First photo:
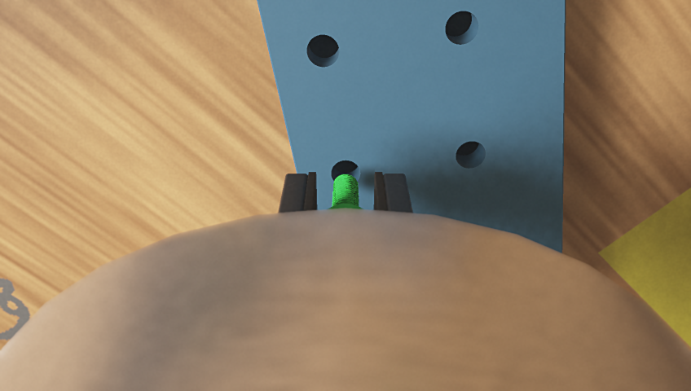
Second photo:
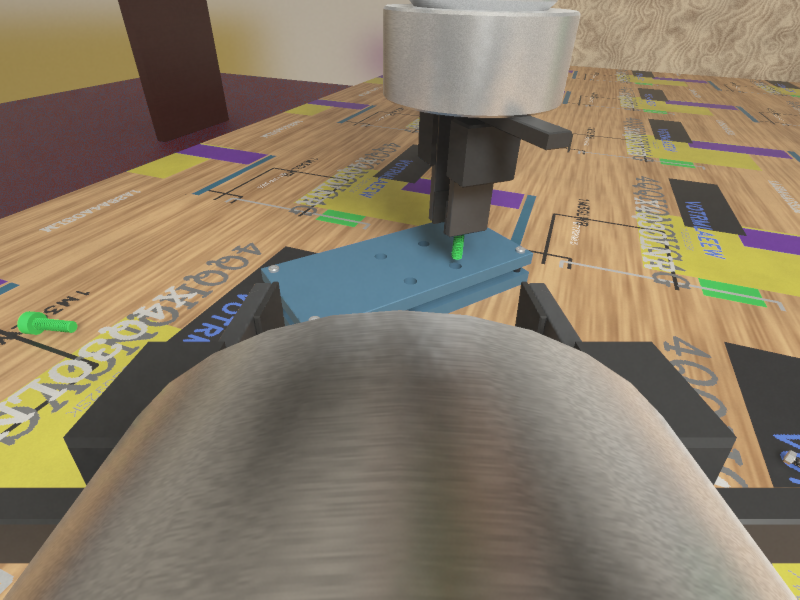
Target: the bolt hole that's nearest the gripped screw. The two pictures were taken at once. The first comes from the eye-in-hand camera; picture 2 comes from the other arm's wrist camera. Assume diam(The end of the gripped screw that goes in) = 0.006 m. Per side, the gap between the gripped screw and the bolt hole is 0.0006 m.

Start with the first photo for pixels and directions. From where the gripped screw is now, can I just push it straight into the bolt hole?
Yes. It's lined up and straight, so push it straight in.

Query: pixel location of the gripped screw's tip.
[345, 184]

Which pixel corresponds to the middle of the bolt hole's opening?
[345, 173]

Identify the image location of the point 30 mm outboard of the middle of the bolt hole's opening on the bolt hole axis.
[345, 240]

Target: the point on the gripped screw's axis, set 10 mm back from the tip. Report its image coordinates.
[345, 206]

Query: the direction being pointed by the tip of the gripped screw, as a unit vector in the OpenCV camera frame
[0.00, -0.48, 0.88]

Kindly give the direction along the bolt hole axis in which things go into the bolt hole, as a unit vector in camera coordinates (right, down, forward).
[0.00, -0.48, 0.88]

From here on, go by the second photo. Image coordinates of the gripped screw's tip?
[456, 257]

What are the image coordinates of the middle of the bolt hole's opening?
[455, 265]

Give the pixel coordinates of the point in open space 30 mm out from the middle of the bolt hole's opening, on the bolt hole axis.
[460, 216]

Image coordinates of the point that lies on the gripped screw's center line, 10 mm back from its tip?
[458, 240]

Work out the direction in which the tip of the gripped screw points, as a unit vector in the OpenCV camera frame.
[-0.03, 0.82, 0.58]

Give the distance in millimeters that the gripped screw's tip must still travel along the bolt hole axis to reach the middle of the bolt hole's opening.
5.6 mm

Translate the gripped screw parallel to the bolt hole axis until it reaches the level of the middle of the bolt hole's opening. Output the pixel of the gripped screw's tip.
[455, 265]

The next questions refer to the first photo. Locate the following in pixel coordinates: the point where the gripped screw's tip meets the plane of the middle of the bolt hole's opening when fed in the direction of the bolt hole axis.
[345, 174]
